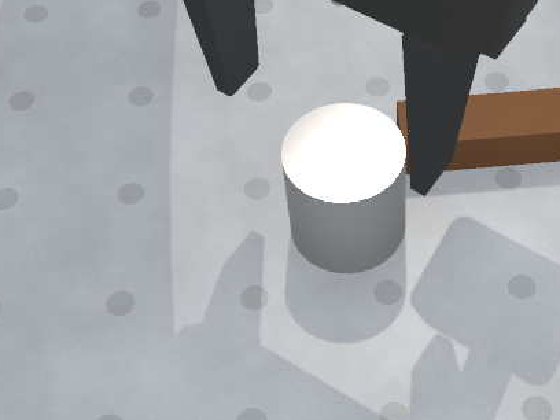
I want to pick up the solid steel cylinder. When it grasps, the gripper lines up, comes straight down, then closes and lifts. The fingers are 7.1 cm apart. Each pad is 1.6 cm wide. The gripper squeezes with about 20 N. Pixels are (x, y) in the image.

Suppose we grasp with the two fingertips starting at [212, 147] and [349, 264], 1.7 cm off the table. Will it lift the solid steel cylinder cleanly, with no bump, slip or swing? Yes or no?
No
